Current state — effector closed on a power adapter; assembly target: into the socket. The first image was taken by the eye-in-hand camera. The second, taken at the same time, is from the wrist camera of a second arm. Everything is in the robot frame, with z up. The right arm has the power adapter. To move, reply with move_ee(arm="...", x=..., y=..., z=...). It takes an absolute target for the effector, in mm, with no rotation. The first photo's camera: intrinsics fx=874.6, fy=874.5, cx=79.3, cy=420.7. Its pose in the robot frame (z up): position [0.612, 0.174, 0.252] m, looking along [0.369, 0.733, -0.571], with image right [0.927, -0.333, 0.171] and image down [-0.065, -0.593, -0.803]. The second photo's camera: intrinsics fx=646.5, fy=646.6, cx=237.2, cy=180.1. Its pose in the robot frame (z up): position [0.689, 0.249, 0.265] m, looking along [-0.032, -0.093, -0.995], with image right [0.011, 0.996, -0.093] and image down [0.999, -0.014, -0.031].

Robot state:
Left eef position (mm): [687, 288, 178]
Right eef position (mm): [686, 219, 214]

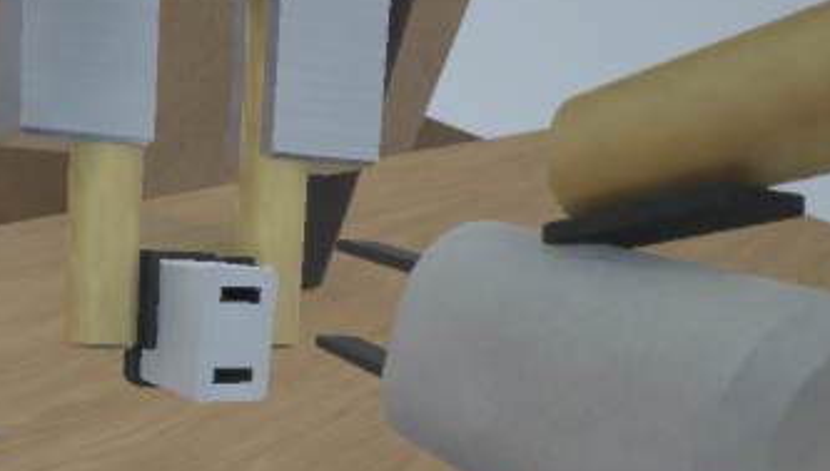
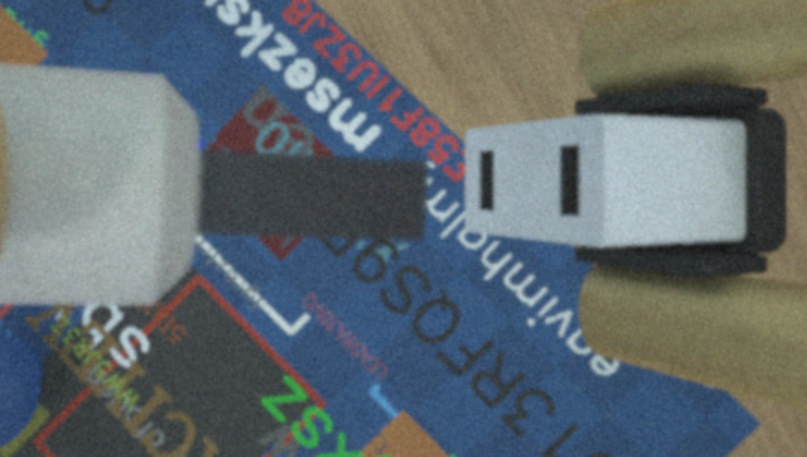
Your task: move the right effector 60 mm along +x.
move_ee(arm="right", x=746, y=219, z=214)
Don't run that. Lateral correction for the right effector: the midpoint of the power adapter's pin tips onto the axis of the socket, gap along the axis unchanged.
move_ee(arm="right", x=684, y=216, z=206)
